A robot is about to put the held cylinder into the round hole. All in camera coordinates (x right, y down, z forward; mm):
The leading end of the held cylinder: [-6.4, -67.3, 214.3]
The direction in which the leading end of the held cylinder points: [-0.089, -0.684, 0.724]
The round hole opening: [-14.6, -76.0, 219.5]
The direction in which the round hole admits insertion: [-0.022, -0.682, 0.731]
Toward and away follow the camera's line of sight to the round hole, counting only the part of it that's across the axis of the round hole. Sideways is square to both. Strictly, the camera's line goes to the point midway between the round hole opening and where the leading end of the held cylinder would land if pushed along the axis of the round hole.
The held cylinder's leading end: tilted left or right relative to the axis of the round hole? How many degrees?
4° left

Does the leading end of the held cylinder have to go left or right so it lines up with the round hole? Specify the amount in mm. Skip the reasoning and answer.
8.2 mm left

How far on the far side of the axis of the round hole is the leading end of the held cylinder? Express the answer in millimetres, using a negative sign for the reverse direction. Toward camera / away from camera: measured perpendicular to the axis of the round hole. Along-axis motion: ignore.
+2.3
